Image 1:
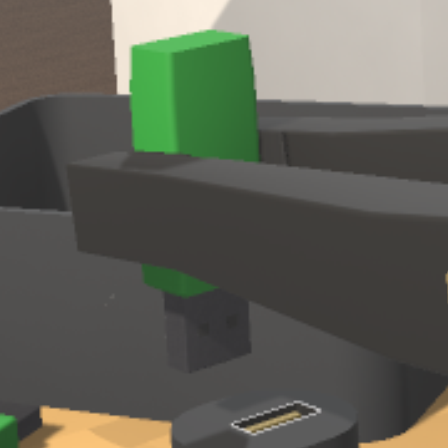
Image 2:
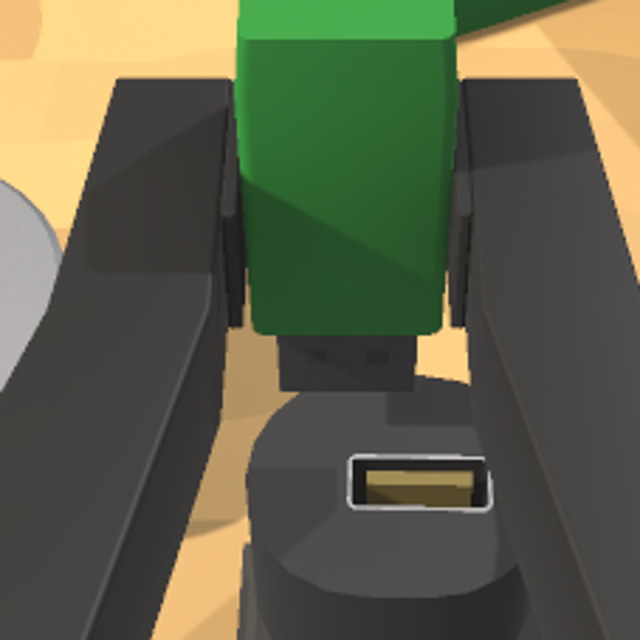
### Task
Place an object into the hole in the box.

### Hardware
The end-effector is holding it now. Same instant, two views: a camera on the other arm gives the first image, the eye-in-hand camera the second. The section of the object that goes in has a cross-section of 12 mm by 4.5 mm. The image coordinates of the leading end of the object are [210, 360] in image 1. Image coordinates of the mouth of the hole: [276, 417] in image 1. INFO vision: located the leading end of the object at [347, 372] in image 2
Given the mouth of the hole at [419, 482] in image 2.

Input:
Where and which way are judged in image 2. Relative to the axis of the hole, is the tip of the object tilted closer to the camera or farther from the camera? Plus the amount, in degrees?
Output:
0°
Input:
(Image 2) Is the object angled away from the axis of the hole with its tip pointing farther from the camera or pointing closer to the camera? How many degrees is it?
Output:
0°
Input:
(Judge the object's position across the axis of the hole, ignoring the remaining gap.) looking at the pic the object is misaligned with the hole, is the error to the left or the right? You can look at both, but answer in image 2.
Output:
to the left
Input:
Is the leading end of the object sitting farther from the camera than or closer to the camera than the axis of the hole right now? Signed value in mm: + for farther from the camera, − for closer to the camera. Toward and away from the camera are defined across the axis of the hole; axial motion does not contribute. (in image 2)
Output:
6
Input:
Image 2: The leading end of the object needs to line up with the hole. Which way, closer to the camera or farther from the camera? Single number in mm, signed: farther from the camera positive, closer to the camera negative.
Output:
-6
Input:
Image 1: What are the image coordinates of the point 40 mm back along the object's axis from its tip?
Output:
[192, 85]
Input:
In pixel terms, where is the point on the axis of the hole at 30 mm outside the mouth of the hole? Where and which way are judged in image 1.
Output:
[264, 214]
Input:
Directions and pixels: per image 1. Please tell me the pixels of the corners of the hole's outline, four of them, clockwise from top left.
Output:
[231, 424], [298, 402], [320, 411], [253, 433]
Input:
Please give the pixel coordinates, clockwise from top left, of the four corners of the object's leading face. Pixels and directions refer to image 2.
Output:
[280, 351], [413, 350], [415, 393], [279, 393]
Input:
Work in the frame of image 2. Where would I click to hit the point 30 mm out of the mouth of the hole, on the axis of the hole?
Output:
[431, 283]
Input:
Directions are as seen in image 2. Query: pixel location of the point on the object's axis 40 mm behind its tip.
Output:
[346, 57]
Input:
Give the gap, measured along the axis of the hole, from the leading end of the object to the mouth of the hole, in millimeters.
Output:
9 mm
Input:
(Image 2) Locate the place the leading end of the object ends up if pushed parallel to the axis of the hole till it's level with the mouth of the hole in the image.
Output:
[347, 425]
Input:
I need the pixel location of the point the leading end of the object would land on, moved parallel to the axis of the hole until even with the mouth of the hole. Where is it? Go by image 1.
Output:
[213, 419]
